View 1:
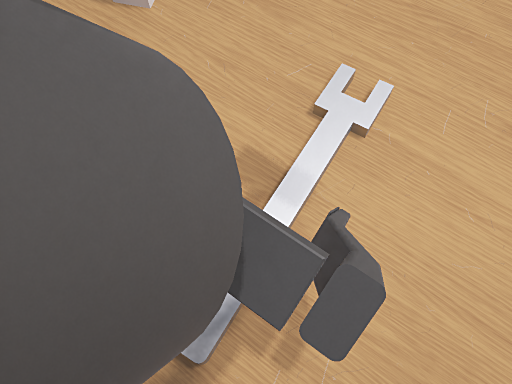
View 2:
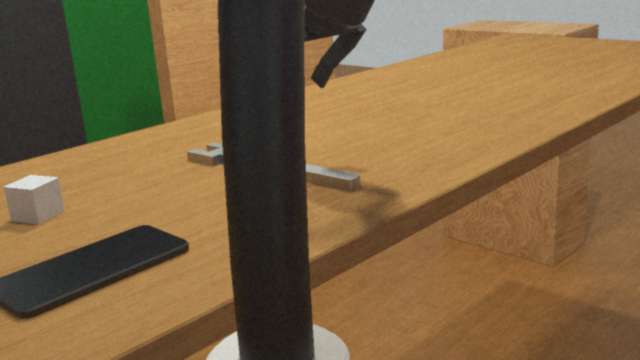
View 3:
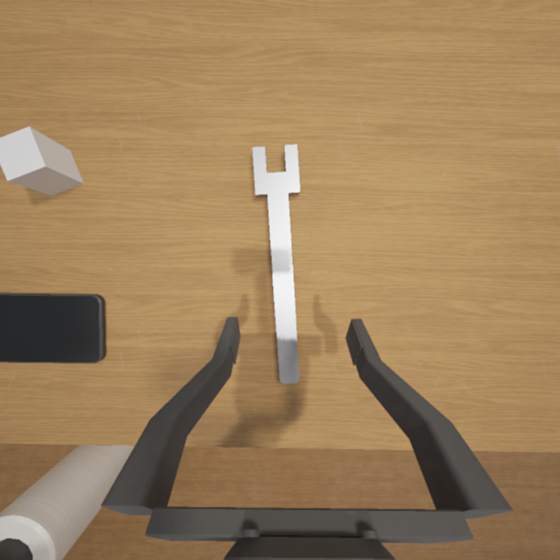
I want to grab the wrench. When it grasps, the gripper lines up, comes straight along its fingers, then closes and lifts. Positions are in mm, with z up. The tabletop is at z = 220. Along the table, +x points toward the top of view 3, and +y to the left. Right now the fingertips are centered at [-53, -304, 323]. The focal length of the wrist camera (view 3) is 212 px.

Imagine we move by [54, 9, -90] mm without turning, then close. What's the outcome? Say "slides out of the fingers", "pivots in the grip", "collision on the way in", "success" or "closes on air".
success
